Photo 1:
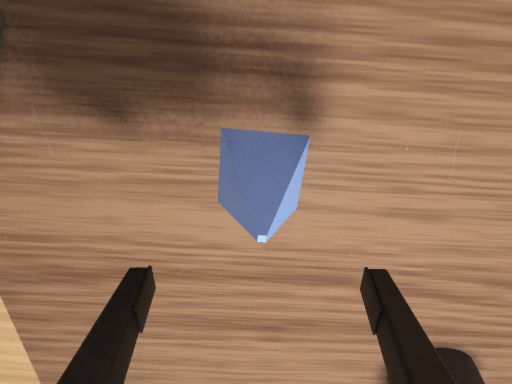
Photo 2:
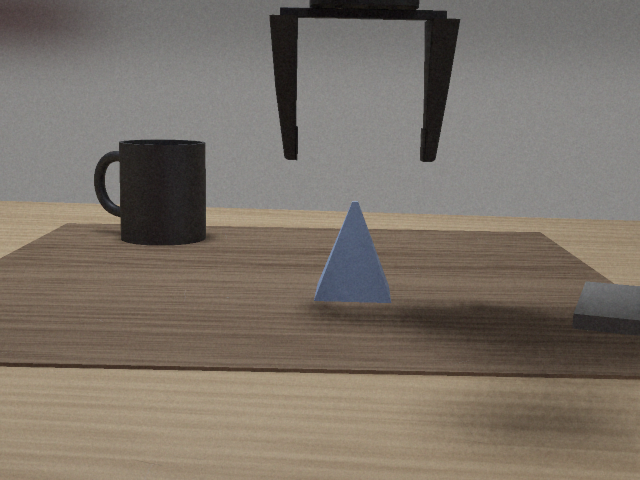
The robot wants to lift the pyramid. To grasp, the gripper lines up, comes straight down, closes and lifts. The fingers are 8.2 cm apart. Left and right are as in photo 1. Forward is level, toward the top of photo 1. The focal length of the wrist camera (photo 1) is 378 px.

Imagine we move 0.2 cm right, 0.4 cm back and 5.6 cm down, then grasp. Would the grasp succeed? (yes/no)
yes

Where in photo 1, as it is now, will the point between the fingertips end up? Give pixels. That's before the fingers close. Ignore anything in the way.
[262, 204]

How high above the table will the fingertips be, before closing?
3.5 cm
